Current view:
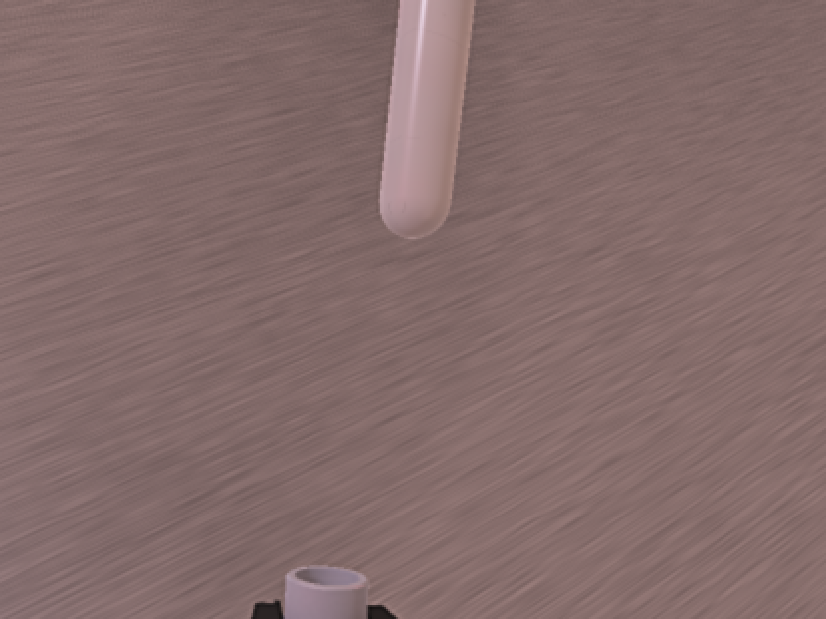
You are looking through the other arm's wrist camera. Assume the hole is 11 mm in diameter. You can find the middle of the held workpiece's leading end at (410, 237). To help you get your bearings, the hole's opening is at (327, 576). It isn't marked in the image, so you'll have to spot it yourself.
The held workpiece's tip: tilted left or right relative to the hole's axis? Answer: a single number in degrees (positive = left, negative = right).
3
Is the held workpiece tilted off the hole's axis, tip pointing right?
No
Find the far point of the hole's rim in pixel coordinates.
(328, 568)
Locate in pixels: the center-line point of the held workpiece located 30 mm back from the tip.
(433, 30)
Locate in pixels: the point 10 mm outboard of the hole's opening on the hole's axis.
(330, 517)
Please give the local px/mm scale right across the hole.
6.0
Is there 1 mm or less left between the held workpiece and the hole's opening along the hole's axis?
No
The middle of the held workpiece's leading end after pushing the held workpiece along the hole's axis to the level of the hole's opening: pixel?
(389, 579)
